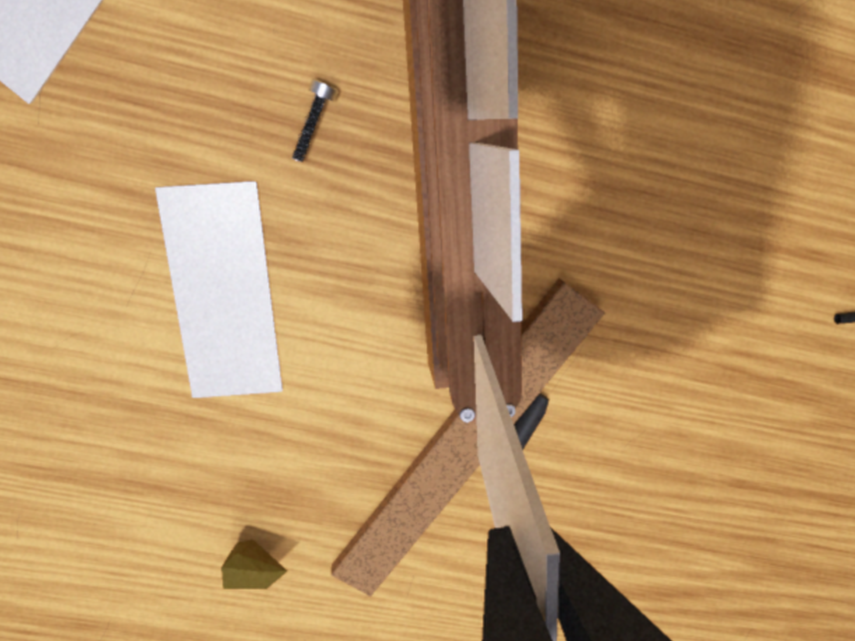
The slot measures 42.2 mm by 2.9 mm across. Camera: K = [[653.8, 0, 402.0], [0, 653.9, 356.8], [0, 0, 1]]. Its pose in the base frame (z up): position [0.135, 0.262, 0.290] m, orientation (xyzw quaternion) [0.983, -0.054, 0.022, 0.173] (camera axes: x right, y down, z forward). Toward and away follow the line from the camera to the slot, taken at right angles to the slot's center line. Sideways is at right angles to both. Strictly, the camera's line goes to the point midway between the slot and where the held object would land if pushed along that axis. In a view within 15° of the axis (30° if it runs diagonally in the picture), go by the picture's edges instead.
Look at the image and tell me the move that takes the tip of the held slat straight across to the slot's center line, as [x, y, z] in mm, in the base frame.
[6.3, 4.3, 0.0]

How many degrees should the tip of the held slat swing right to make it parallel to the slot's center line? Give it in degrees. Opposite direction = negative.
-4

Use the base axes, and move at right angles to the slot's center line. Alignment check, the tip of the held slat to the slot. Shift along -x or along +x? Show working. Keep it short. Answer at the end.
Move right ≈ 7.4 mm, along [0.94, 0.35, 0.00]
Move to the far side ≈ -1.8 mm, along [0.35, -0.94, 0.00]
x: 7.4 × 0.94 + -1.8 × 0.35 = 6.3 mm
Final answer: +x

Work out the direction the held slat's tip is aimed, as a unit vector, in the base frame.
[0.05, 0.07, -1.00]

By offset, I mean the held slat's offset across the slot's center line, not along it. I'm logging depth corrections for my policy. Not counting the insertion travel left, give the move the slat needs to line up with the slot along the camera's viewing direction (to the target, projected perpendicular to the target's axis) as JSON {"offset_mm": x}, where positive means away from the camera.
{"offset_mm": -1.8}

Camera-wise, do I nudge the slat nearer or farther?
nearer

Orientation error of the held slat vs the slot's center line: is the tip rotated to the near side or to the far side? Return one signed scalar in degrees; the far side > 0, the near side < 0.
-3

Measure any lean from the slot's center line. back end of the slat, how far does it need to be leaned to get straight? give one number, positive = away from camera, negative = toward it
-3°

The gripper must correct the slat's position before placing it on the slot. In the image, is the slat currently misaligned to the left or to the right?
To the left
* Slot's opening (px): (481, 350)
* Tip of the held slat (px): (479, 397)
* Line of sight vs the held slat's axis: 28°
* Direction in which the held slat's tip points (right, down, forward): [-0.02, -0.40, 0.91]
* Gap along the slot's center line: 30.1 mm
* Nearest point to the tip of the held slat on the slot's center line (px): (498, 382)
